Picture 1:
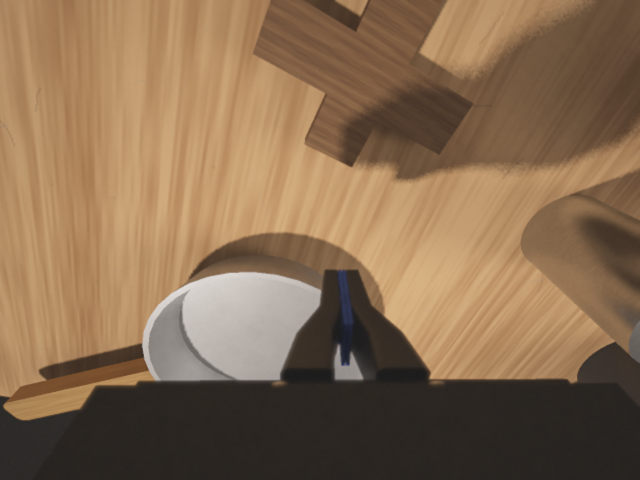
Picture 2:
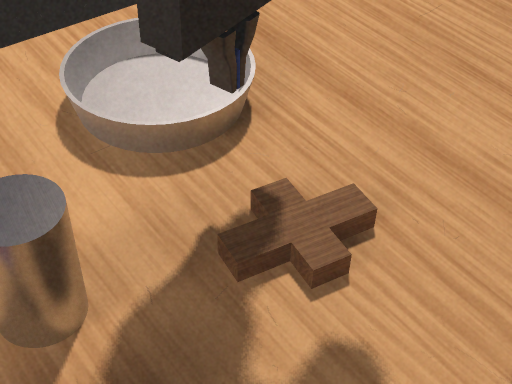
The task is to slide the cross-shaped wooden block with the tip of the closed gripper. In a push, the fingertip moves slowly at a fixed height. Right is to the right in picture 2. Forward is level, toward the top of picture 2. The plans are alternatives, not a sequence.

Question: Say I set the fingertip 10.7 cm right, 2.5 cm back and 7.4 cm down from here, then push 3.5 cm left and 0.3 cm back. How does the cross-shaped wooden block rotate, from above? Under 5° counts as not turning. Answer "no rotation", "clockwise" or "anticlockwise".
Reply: anticlockwise

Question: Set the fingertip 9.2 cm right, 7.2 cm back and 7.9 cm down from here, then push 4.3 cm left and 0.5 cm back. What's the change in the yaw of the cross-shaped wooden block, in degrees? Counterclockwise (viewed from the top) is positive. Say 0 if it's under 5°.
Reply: -36

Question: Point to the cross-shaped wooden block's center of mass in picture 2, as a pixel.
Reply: (298, 230)

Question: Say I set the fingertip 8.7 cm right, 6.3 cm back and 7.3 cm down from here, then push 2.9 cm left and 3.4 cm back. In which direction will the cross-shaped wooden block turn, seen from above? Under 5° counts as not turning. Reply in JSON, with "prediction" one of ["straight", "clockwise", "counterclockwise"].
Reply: {"prediction": "clockwise"}

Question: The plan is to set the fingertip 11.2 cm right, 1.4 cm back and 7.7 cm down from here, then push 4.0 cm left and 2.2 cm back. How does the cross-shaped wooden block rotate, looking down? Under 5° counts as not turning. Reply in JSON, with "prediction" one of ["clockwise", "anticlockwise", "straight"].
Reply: {"prediction": "straight"}

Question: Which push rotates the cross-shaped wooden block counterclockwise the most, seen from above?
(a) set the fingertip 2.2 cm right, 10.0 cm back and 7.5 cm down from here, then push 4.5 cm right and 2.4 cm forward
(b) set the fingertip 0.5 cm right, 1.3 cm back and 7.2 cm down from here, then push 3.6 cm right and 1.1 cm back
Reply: (a)

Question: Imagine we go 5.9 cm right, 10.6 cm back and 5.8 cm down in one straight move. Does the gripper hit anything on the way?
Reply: No.

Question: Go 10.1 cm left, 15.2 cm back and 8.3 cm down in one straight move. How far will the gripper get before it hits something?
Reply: About 11.2 cm

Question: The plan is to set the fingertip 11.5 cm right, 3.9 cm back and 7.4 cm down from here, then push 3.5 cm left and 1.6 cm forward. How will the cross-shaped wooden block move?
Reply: It slides, and turns counterclockwise by about 20° (seen from above).

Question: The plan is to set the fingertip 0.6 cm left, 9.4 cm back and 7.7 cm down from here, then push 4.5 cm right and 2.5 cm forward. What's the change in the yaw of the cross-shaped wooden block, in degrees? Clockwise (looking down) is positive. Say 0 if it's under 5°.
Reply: -15

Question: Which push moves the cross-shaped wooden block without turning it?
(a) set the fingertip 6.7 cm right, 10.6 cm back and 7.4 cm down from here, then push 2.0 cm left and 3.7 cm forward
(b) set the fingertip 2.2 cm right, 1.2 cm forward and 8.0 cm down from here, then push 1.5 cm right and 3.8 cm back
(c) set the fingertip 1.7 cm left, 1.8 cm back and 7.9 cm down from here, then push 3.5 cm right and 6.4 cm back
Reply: (b)

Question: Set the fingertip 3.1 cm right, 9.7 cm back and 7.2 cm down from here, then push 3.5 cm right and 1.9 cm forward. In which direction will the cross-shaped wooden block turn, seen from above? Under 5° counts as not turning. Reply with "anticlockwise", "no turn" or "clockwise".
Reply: anticlockwise
